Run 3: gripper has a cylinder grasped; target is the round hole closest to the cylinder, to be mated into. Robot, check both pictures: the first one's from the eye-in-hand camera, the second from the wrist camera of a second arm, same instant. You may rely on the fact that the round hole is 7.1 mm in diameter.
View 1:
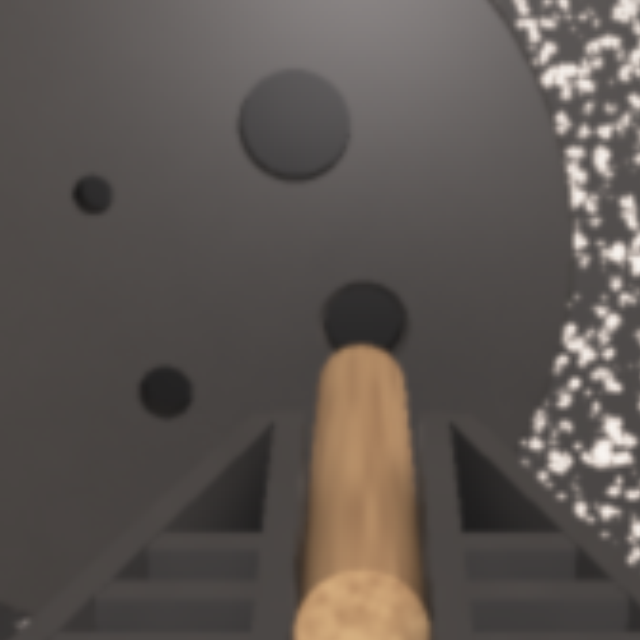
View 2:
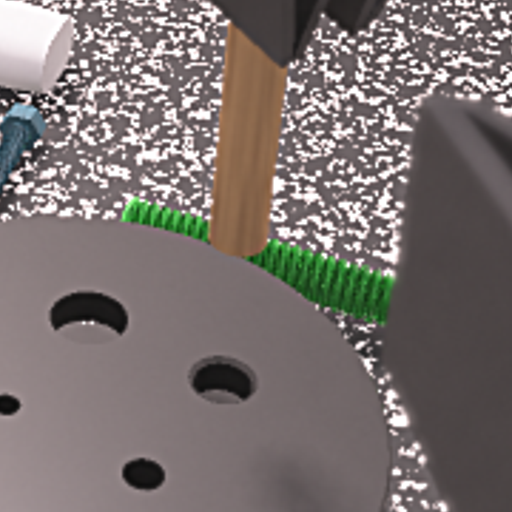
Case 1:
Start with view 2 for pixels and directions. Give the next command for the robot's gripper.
It's lined up and straight, so push it straight in.
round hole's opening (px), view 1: [363, 327]
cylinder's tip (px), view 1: [361, 387]
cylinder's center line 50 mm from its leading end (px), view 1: [362, 621]
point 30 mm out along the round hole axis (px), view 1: [363, 410]
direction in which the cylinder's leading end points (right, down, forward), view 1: [0.00, -0.21, 0.98]
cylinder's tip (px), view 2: [237, 238]
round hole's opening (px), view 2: [223, 379]
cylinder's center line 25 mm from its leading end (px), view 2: [256, 59]
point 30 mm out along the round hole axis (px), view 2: [243, 186]
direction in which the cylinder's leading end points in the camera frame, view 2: [0.05, 0.83, 0.56]
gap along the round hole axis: 23 mm
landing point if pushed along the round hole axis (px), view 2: [222, 380]
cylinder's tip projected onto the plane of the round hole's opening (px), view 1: [361, 327]
